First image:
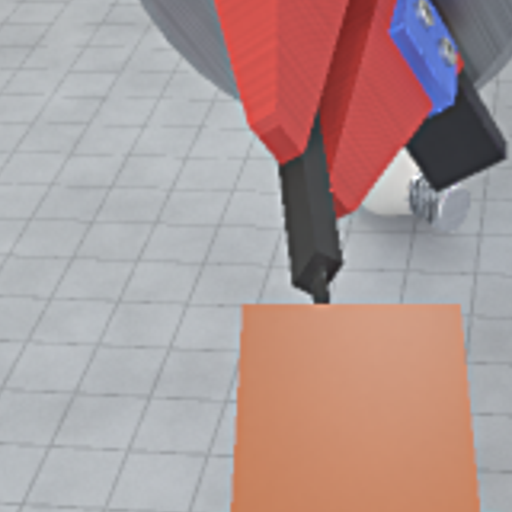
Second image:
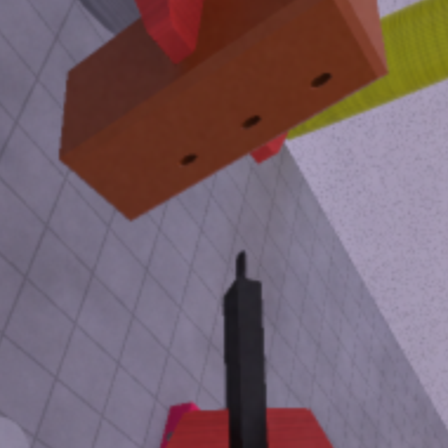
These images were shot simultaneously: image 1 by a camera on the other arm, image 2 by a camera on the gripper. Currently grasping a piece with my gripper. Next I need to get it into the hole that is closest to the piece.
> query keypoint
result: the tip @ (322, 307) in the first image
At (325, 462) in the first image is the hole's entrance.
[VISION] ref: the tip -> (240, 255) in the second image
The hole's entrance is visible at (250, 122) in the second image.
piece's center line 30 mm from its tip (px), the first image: (303, 176)
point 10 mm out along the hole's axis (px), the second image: (252, 162)
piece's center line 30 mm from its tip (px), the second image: (246, 415)
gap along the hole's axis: 29.2 mm
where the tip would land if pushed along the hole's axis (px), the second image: (236, 134)
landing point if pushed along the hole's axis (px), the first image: (322, 481)
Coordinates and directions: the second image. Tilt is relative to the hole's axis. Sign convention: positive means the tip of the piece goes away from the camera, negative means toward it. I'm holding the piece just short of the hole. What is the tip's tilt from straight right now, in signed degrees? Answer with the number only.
-7
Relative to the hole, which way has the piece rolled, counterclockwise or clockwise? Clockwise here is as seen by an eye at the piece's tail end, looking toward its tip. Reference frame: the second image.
counterclockwise
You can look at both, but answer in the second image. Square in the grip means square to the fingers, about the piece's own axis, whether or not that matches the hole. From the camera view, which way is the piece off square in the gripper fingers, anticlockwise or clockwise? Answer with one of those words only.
clockwise
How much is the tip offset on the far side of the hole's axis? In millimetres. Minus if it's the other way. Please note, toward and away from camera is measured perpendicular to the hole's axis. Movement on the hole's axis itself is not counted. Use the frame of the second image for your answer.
2.4
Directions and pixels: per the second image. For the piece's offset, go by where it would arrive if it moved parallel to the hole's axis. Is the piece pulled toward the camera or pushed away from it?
pushed
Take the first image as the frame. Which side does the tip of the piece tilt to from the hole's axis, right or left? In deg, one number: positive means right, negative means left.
5
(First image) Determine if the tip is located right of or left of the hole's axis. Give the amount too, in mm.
left, 0.4 mm
